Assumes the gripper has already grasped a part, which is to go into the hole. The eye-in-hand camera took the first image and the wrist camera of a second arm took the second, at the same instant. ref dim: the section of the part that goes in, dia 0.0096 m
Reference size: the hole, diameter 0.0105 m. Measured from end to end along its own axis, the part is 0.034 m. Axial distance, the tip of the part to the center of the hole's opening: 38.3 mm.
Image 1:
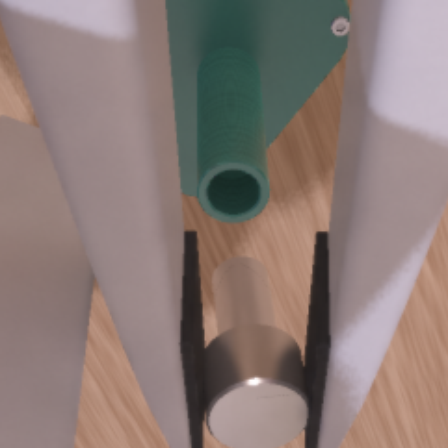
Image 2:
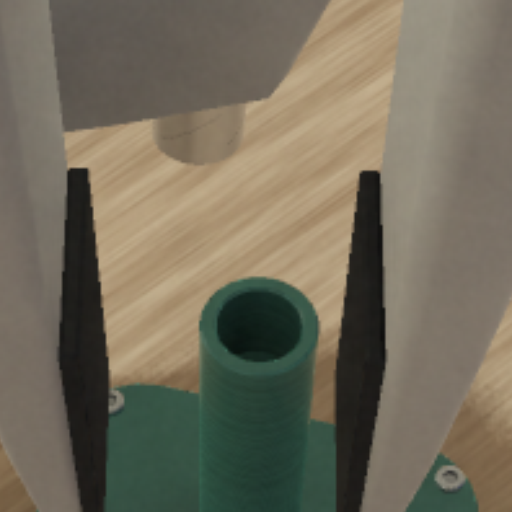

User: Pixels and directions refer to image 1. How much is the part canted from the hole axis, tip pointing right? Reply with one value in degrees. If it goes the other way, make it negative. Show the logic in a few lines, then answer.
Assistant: Tip at (239, 273)
30 mm back along its center line: (256, 398)
If it were straight, that would be at (245, 389)
The difference has a component of 10.8 px right
At about 6.59 px/mm, that's 10.8 / 6.59 = 1.6 mm
Its tail end leans asin(1.6 / 30) = 3° that way, so its tip points left
=> -3

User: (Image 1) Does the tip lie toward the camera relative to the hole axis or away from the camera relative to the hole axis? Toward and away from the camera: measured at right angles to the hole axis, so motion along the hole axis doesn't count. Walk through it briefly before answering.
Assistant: Image 1: tip at (239, 273), hole at (233, 193)
Image 2: tip at (196, 139), hole at (259, 324)
Let g be the gap along the axis, d the offset away from image 1's camera, and s the offset to the right in image 1
s ≈ 0.5 mm
In image 1 it looks 13.4 mm out along the axis: 0.53 g + 0.85 d = 13.4
In image 2 it looks -7.4 mm across the axis (right is positive): 0.9 d - 0.44 s = -7.4
Solving: g = 38.1 mm, d = -8.0 mm
=> Toward

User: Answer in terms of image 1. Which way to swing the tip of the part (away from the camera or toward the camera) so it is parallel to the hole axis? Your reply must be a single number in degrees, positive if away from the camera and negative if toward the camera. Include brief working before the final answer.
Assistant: Tip at (239, 273)
30 mm back along its center line: (256, 398)
If it were straight, that would be at (245, 389)
The difference has a component of 10.2 px away from the camera
At about 4.89 px/mm, that's 10.2 / 4.89 = 2.1 mm
Its tail end leans asin(2.1 / 30) = 4° that way, so its tip points toward the camera
=> 4
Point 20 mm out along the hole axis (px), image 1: (235, 250)
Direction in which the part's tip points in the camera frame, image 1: [-0.10, -0.73, 0.68]
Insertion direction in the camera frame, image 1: [-0.04, -0.68, 0.73]
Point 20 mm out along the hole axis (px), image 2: (264, 225)
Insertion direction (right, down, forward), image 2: [-0.01, 0.48, 0.87]
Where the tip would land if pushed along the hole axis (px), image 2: (196, 342)
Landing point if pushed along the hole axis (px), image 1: (234, 157)
